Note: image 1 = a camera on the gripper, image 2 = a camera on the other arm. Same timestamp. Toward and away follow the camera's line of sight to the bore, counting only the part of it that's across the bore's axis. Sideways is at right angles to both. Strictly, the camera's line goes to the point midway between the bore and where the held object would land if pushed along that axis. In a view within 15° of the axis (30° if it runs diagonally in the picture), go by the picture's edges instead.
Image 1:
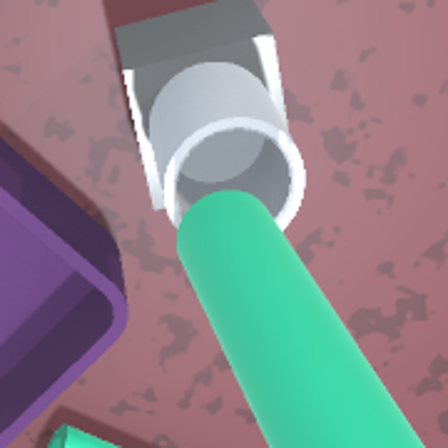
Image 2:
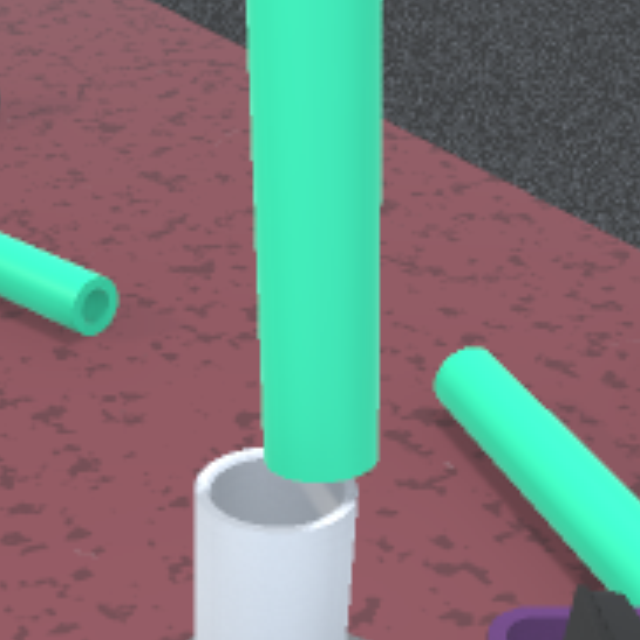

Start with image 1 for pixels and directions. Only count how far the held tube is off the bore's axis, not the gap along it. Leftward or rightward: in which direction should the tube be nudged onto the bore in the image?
Rightward
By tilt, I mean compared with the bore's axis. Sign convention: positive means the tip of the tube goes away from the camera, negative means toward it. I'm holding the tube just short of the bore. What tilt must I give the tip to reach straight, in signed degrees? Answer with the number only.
2
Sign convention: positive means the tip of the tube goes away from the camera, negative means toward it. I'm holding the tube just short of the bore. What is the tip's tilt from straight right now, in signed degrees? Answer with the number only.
-2
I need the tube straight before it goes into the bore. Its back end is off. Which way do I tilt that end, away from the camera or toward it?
Toward the camera.
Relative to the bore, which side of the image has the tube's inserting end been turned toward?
Left
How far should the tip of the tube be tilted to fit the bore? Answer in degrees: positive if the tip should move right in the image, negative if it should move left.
+5°
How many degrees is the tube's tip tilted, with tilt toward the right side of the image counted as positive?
-5°
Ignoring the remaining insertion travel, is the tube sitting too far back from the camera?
Yes.
